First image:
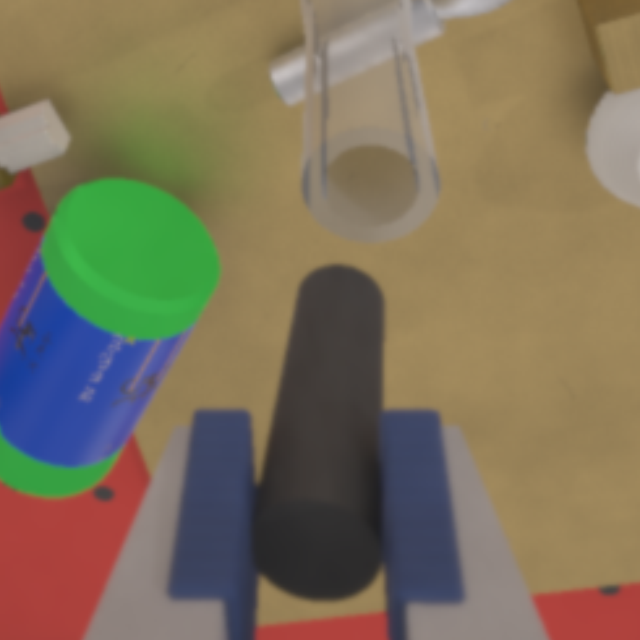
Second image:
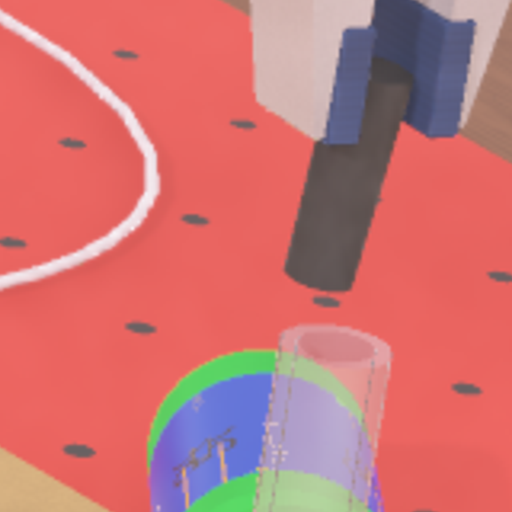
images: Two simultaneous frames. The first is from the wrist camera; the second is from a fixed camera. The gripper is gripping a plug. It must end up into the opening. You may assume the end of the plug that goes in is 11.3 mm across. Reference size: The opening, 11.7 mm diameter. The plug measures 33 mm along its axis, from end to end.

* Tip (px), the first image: (340, 301)
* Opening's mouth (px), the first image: (370, 186)
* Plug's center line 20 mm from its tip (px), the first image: (326, 433)
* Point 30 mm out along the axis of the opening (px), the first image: (386, 382)
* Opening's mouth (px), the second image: (335, 346)
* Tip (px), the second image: (318, 277)
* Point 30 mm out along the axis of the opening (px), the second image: (366, 152)
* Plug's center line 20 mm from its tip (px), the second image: (352, 152)
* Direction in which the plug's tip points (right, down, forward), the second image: [-0.23, 0.86, 0.45]
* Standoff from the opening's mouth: 5.4 mm
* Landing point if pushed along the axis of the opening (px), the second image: (313, 311)
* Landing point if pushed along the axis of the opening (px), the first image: (339, 270)
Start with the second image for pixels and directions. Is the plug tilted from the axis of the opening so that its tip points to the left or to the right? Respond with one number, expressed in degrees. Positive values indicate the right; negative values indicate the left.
-6
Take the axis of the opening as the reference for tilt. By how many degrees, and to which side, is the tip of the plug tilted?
6° to the left
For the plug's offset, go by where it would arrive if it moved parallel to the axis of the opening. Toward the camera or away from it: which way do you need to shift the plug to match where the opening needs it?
Toward
